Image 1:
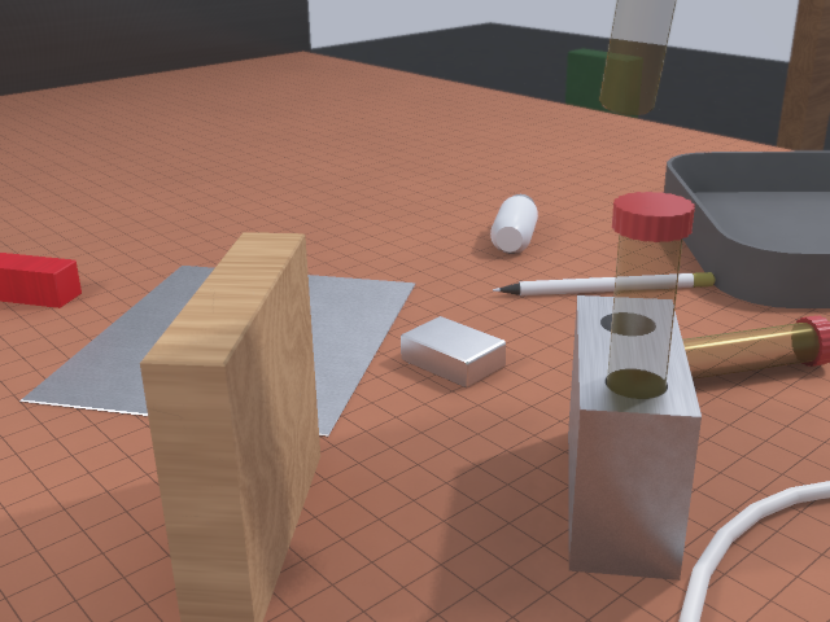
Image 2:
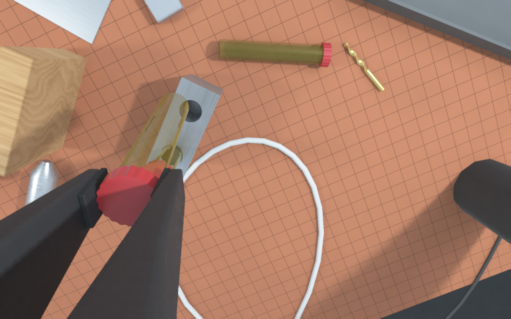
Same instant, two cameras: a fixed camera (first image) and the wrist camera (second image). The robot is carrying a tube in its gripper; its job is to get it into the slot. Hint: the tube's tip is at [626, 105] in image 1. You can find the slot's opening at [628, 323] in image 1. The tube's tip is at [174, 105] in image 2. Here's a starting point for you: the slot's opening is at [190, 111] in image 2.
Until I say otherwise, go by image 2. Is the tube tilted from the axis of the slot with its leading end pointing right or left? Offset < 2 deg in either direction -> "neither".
neither
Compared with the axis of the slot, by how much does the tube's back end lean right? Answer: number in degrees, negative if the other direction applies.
0
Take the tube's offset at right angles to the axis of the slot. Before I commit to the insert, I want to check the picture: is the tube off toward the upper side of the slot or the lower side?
It's off toward the upper side in the picture.
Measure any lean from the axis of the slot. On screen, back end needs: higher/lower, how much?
Higher, 11°
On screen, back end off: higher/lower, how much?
Lower, 11°
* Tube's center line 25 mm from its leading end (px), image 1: [641, 24]
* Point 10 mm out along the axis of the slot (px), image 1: [630, 295]
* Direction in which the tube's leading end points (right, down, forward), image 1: [-0.05, 0.81, 0.58]
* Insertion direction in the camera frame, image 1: [0.02, 0.91, 0.42]
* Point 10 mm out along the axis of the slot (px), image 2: [188, 113]
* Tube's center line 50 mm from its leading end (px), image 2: [157, 142]
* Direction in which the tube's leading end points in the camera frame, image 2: [-0.05, -0.48, 0.88]
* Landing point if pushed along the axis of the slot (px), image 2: [190, 94]
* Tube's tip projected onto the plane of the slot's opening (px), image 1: [609, 307]
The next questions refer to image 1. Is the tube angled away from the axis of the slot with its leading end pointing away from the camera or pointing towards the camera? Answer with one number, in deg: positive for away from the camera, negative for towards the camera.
10
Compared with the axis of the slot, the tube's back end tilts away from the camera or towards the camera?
Towards
